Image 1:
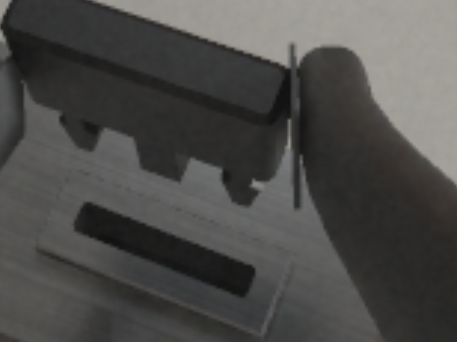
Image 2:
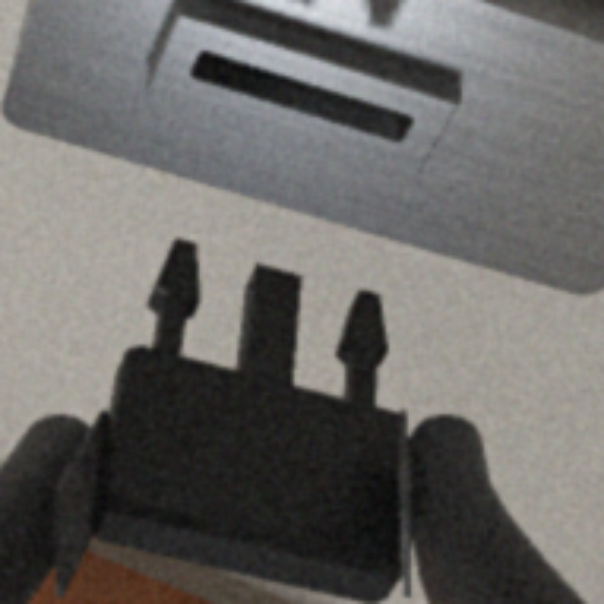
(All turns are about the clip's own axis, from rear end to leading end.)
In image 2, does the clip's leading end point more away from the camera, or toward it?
away
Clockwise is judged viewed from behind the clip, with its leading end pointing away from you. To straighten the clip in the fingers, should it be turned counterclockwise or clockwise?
counterclockwise
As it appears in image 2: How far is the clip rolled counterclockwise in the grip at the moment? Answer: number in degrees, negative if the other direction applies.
-21
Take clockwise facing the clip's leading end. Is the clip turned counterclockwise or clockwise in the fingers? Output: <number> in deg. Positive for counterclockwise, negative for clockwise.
21
